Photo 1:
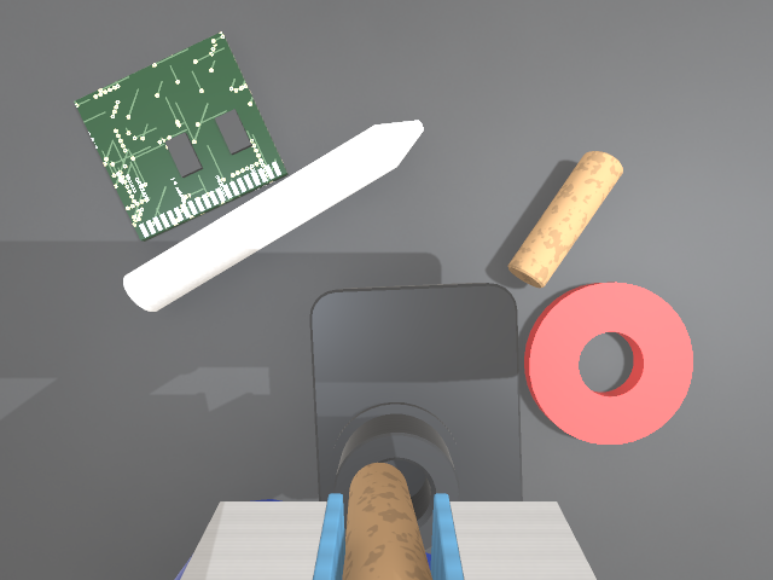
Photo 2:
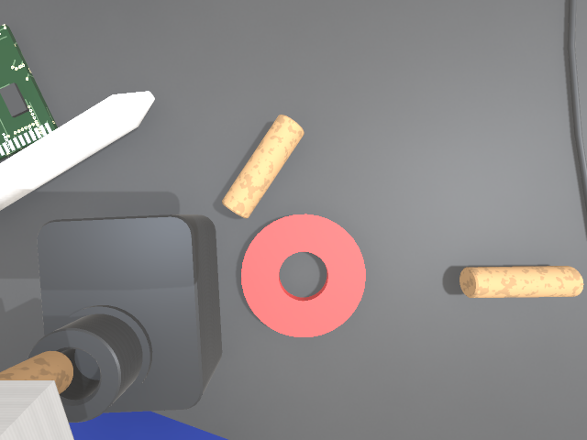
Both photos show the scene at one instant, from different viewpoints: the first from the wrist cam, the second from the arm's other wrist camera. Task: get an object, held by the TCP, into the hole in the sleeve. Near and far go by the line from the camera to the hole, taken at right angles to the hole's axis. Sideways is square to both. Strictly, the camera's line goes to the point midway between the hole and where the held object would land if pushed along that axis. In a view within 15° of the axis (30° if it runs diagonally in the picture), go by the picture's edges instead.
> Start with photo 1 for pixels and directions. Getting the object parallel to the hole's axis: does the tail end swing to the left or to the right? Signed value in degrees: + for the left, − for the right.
4
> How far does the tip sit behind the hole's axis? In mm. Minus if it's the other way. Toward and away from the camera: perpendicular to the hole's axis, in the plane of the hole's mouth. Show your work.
Photo 1: tip at [378, 491], hole at [396, 496]
Photo 2: tip at [51, 372], hole at [71, 376]
Let g be the gap along the axis, d the offset away from photo 1's camera, and s the offset to the right in photo 1
s ≈ -3.2 mm
In photo 1 it looks -0.9 mm out along the axis: 0.5 g + 0.87 d + 0.04 s = -0.9
In photo 2 it looks -3.4 mm across the axis (down is positive): 0.81 d + 0.59 s = -3.4
Solving: g = 1.7 mm, d = -1.9 mm
Answer: -1.9
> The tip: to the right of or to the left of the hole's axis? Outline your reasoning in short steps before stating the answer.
Tip at [378, 491], hole at [396, 496]
Gap along the axis ≈ 1.6 mm
Pushed straight in, it lands at [378, 486]
Its miss has a component of 17.9 px to the left
Scale that way ≈ 5.52 px/mm
Offset = 17.9 / 5.52 = 3.2 mm
Answer: left
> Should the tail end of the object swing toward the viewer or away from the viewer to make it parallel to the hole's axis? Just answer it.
away
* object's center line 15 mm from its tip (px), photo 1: [383, 539]
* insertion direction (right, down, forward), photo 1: [0.00, -0.04, 1.00]
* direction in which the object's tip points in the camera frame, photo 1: [-0.07, 0.06, 1.00]
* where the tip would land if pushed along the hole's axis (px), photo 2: [57, 368]
